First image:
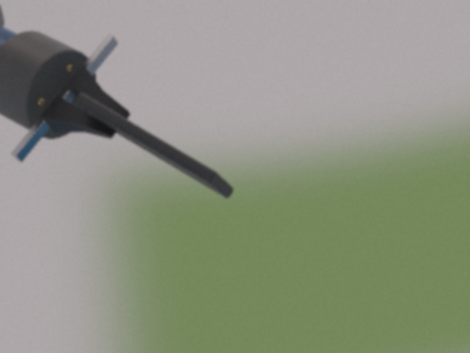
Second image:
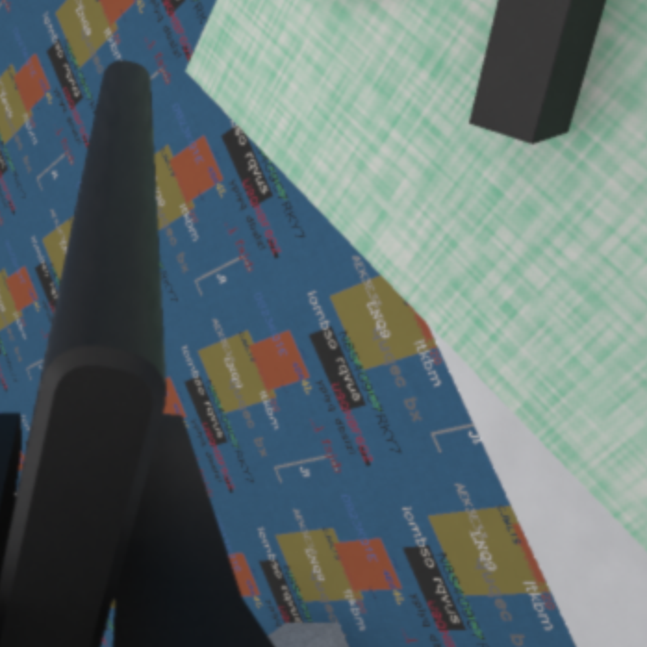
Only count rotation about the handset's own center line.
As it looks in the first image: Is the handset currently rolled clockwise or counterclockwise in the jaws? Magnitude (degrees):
counterclockwise, 12 degrees

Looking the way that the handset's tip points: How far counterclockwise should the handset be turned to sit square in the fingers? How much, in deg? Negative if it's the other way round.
+12

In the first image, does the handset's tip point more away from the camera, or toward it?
toward

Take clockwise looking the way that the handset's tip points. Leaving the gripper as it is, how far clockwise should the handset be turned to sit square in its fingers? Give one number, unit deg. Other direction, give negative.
-12

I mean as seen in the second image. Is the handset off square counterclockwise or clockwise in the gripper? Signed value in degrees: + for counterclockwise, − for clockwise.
-12
